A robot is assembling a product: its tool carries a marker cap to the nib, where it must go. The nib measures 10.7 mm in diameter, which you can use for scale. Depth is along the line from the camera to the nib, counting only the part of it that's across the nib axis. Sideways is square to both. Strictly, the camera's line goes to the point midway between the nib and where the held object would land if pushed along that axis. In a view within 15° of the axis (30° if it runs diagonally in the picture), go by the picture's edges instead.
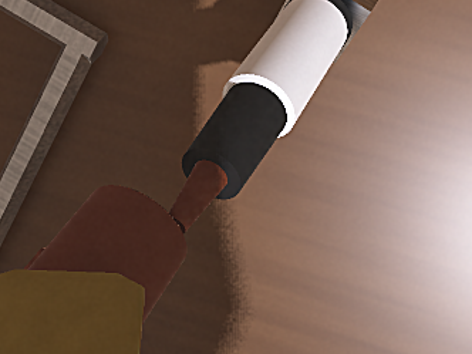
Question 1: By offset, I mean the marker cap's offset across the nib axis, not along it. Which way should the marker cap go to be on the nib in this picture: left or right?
right
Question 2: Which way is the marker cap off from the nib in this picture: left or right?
left
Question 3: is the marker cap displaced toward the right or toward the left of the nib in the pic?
toward the left
